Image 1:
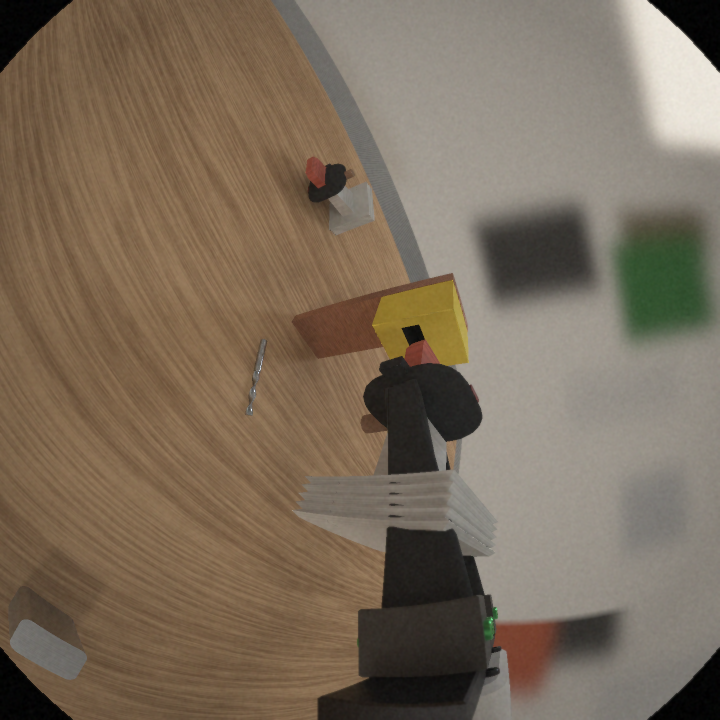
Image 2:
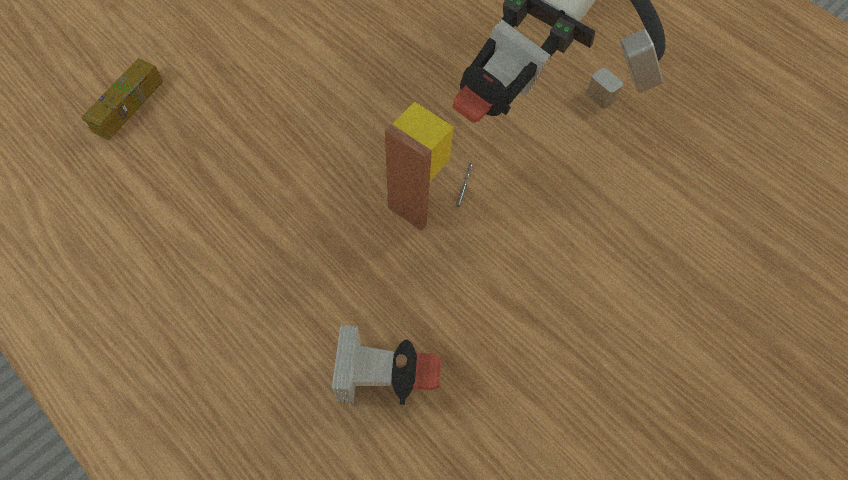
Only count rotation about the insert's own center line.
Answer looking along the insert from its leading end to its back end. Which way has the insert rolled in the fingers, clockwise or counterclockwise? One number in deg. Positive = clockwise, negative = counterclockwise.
9.1
